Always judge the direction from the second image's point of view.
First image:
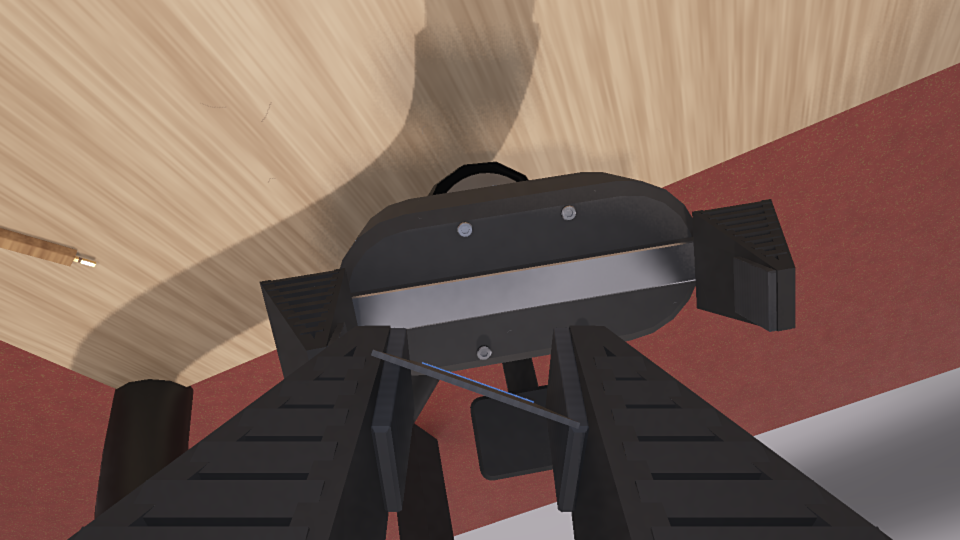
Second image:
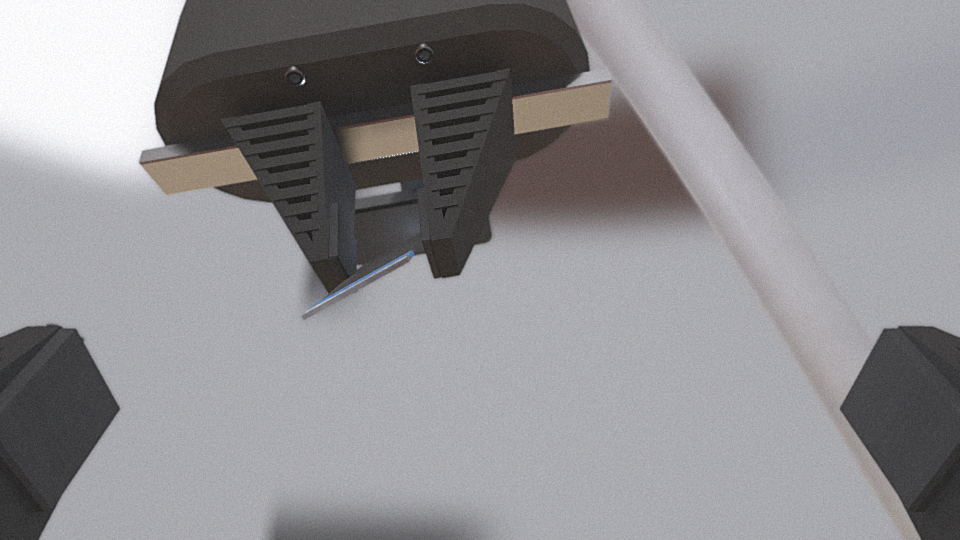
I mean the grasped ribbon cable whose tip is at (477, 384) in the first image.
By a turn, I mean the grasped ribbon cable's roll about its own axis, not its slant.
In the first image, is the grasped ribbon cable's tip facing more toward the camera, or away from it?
away
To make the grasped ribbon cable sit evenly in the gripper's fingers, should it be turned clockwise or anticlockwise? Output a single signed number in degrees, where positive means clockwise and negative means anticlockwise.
19
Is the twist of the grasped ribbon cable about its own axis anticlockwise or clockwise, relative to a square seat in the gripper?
anticlockwise
